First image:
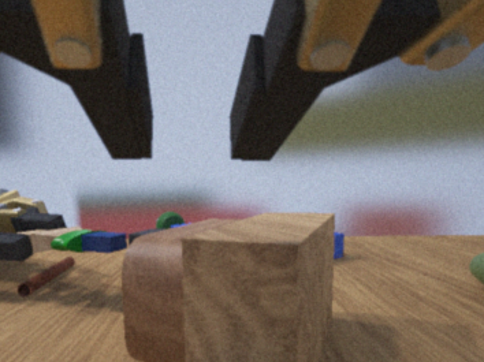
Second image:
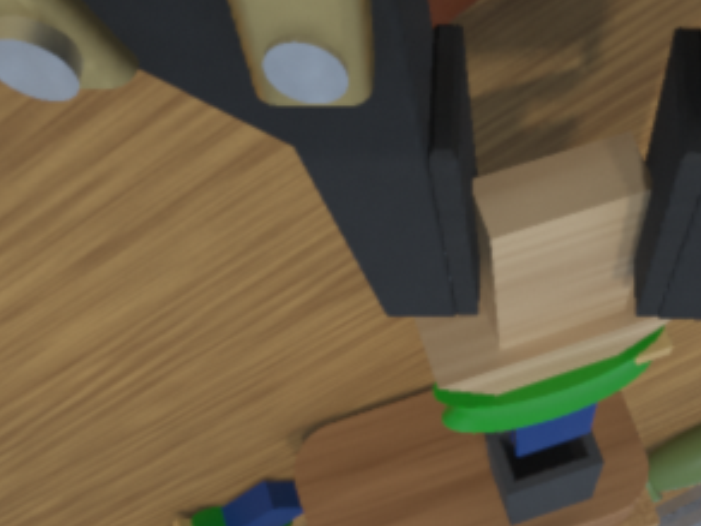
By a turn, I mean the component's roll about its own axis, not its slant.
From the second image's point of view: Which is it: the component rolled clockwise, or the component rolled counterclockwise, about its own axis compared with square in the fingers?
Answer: Counterclockwise

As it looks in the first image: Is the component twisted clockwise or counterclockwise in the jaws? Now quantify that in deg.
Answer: 20° clockwise

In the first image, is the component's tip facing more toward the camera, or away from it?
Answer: Toward
